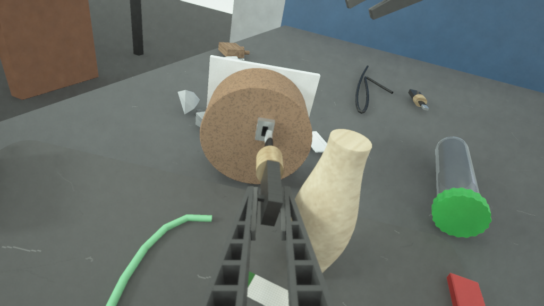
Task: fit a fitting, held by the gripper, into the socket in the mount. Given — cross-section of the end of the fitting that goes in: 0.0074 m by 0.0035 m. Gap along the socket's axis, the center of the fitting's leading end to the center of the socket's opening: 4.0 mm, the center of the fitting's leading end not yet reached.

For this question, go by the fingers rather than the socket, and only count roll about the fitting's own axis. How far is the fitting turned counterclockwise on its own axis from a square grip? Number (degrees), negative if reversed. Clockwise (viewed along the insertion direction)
-14
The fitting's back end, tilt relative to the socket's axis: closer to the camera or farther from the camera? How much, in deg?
1° farther
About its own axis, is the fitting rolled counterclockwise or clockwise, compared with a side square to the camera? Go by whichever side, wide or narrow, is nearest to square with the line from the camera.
clockwise
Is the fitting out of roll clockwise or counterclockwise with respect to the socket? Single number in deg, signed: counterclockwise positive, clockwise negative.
-4
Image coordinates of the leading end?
[268, 134]
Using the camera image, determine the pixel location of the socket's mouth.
[264, 131]
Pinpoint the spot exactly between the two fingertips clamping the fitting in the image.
[268, 191]
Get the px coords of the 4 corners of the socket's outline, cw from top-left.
[262, 126], [268, 126], [266, 136], [261, 135]
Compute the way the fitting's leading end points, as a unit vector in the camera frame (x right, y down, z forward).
[-0.03, -0.56, 0.83]
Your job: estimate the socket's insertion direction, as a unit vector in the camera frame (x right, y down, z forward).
[-0.01, -0.54, 0.84]
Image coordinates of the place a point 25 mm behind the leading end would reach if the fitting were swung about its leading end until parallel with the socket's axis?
[268, 156]
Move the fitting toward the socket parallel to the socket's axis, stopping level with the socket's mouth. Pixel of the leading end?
[268, 131]
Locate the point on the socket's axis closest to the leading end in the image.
[264, 134]
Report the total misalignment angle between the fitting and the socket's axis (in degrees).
2
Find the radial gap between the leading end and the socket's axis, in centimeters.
0.24
